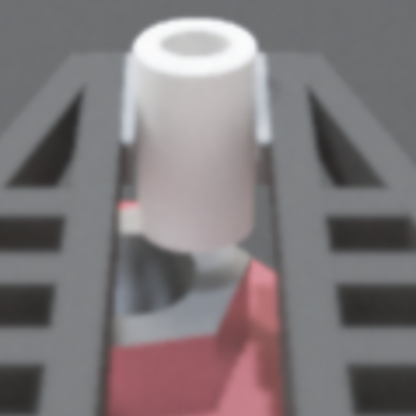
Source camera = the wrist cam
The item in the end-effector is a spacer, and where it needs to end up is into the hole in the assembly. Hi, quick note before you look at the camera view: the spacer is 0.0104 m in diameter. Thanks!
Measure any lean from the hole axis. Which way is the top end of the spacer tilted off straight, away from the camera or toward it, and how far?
Away from the camera, 5 degrees
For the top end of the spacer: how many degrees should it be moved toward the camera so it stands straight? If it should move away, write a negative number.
+5°
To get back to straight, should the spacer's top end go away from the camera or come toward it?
Toward
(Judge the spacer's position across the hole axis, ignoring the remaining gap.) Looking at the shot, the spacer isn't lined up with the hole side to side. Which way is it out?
Right
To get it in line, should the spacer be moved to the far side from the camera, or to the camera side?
To the camera side, 2.3 mm.
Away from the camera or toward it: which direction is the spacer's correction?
Toward the camera.
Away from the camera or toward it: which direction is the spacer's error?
Away from the camera.
